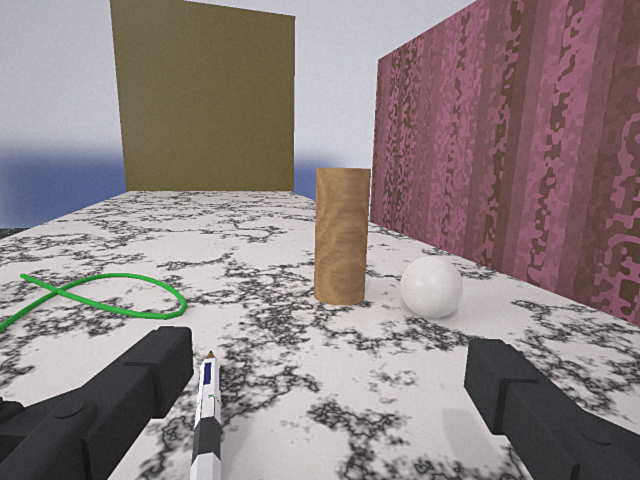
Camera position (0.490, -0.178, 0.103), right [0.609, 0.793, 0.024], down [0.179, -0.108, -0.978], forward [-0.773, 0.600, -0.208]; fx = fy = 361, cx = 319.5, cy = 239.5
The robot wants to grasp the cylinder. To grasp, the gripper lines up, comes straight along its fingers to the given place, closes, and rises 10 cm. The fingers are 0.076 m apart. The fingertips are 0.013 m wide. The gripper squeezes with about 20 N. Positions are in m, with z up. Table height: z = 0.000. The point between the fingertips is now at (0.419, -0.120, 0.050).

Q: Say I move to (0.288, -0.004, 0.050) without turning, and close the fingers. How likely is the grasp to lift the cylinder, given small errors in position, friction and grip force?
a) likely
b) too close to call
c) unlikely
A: b

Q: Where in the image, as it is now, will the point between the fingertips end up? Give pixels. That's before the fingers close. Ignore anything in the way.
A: (339, 235)

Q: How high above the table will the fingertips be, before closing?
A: 0.050 m
